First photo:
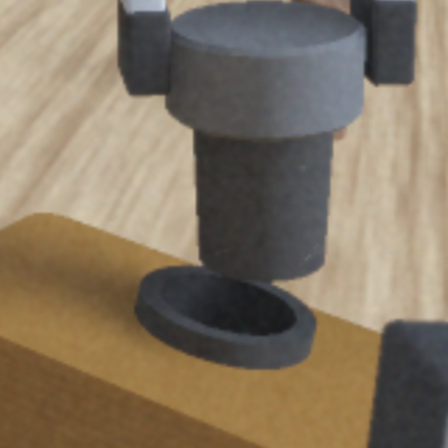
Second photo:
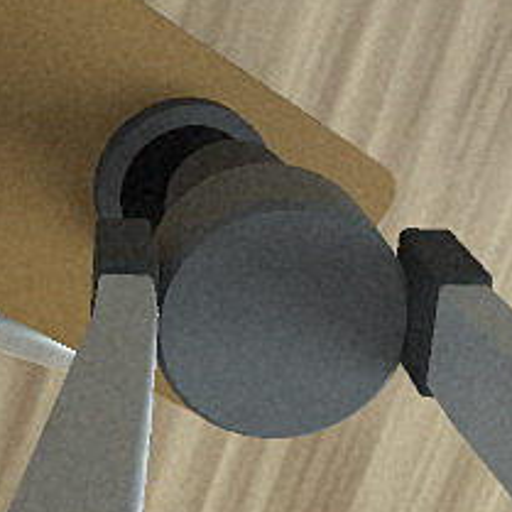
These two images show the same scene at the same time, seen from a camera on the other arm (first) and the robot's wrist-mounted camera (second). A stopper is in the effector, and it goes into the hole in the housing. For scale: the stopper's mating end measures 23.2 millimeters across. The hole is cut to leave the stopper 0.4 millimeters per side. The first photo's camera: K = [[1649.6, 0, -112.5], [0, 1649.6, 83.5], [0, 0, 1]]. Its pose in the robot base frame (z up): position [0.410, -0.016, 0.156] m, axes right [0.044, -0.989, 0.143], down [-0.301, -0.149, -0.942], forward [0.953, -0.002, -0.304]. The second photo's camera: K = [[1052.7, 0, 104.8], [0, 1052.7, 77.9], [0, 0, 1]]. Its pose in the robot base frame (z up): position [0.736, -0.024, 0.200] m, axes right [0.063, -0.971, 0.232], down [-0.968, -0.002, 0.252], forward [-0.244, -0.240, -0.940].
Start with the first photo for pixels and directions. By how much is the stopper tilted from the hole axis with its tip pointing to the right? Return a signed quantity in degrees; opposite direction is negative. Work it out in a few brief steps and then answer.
Tip at [261, 256]
30 mm back along its center line: [263, 91]
If it were straight, that would be at [299, 93]
The difference has a component of 35.3 px to the left
At about 6.12 px/mm, that's 35.3 / 6.12 = 5.8 mm
Its rear end leans asin(5.8 / 30) = 11° that way, so its tip points to the right
So: 11
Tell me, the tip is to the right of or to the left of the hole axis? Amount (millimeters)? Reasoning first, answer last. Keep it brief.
Tip at [261, 256], hole at [227, 303]
Gap along the axis ≈ 9.0 mm
Pushed straight in, it lands at [250, 303]
Its miss has a component of 22.1 px to the right
Scale that way ≈ 5.89 px/mm
Offset = 22.1 / 5.89 = 3.8 mm
So: Right, 3.8 mm
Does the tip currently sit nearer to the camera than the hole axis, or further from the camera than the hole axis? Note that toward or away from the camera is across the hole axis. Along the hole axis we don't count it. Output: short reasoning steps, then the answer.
The first photo: tip at [261, 256], hole at [227, 303]
The second photo: tip at [231, 203], hole at [188, 192]
Let g be the gap along the axis, d the offset away from the first photo's camera, and s the offset to the right in the first photo
s ≈ 3.8 mm
In the first photo it looks 9.2 mm out along the axis: 0.92 g + 0.39 d = 9.2
In the second photo it looks 4.1 mm across the axis (right is positive): 0.84 d + 0.55 s = 4.1
Solving: g = 9.0 mm, d = 2.4 mm
So: Further
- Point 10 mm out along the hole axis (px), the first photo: [239, 251]
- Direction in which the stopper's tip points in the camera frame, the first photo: [0.06, 0.95, 0.30]
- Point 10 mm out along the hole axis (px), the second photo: [208, 214]
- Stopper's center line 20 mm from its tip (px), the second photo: [253, 253]
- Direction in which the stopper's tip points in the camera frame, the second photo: [-0.04, -0.24, 0.97]
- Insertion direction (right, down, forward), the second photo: [-0.23, -0.25, 0.94]
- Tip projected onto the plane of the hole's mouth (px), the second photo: [213, 184]
